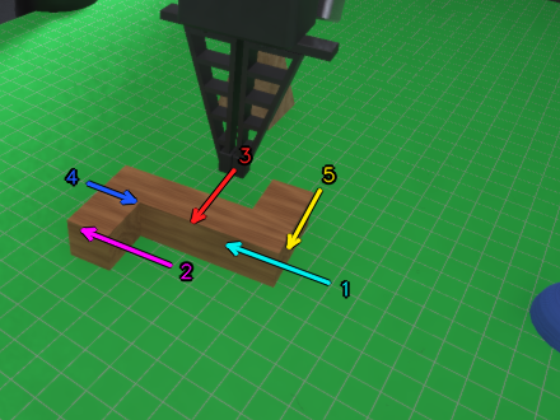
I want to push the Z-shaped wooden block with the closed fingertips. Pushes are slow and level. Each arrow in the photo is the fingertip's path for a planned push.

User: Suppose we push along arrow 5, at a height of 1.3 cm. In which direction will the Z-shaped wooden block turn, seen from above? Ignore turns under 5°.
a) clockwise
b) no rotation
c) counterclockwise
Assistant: a

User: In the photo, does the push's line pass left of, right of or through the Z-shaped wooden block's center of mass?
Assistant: Right of it

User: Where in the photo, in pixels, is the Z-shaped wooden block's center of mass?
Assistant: (195, 222)
